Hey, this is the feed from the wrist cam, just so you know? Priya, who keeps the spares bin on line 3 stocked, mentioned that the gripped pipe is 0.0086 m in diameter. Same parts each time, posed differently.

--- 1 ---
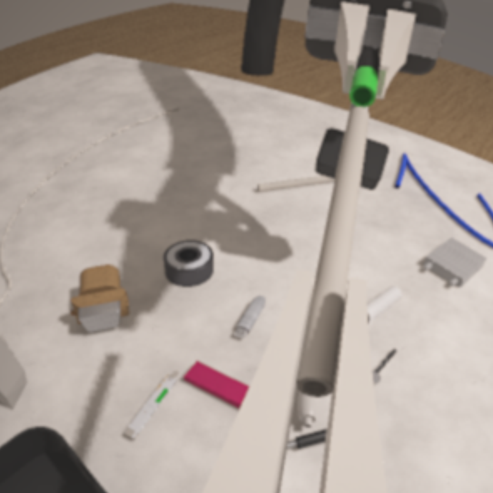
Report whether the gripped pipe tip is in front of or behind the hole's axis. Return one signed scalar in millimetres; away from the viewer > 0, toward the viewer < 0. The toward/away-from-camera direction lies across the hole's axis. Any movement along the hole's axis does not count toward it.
0.0

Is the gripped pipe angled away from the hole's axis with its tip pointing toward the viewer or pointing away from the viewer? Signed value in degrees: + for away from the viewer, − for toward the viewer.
0.0

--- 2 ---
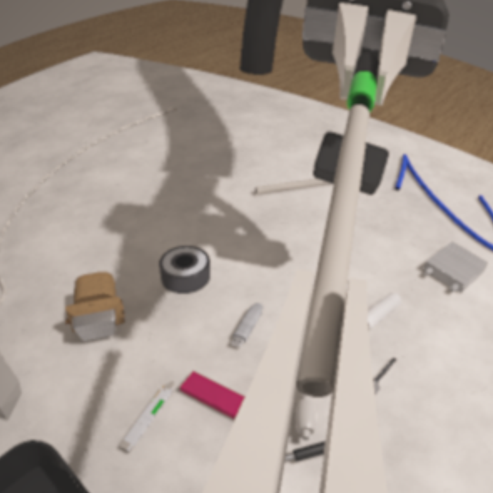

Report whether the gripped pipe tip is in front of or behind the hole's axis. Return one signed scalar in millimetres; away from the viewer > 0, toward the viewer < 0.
0.0

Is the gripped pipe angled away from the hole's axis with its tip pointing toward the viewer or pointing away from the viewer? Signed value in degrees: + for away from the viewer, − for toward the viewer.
0.1

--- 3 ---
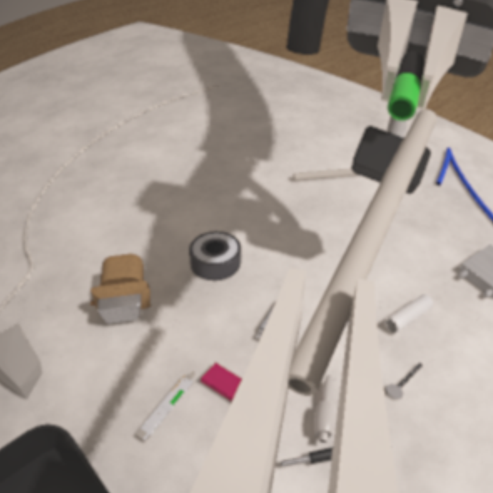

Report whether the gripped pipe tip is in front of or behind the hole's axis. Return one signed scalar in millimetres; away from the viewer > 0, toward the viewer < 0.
1.4

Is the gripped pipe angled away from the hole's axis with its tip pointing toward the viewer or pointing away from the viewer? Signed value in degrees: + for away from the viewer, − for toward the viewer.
0.8
